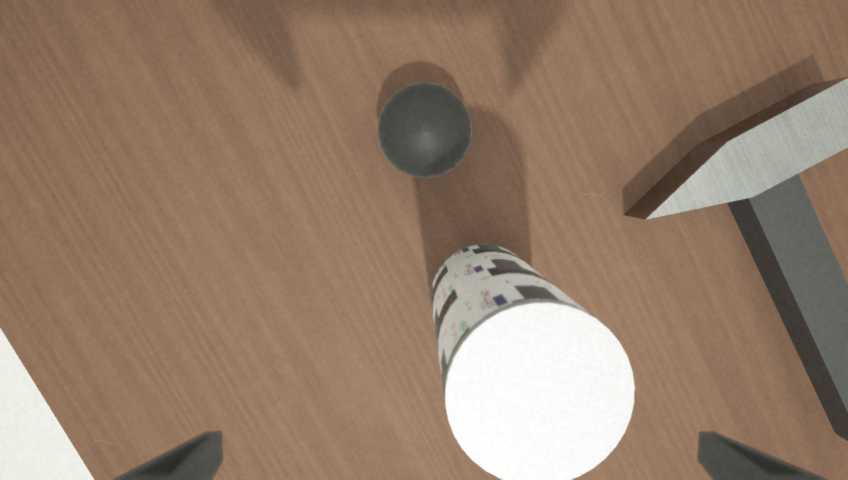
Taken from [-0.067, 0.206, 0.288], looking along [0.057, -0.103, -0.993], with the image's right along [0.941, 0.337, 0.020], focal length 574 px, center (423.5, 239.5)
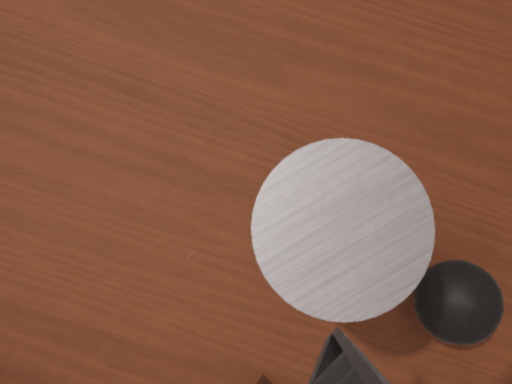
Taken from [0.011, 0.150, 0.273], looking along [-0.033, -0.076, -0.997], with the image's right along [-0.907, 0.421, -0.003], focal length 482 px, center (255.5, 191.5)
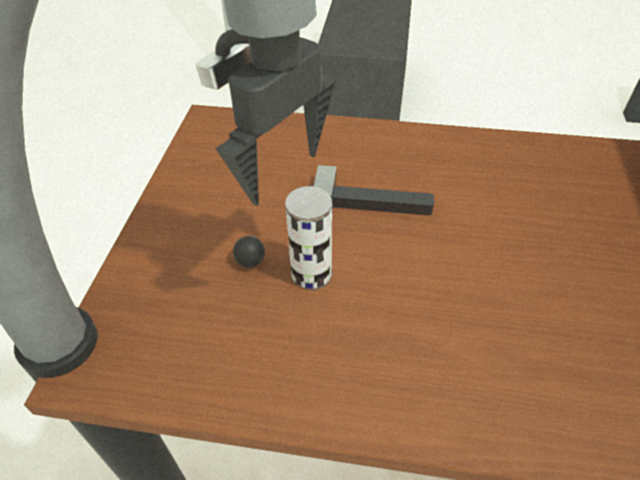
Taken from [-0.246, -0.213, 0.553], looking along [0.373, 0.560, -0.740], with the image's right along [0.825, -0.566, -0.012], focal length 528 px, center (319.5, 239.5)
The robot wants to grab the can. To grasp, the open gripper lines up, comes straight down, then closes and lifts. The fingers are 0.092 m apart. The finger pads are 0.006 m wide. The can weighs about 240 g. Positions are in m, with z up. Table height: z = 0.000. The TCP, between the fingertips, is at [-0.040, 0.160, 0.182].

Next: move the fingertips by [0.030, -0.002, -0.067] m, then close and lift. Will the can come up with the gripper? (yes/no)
yes

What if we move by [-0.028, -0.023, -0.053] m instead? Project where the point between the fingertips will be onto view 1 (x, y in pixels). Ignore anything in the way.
[327, 399]
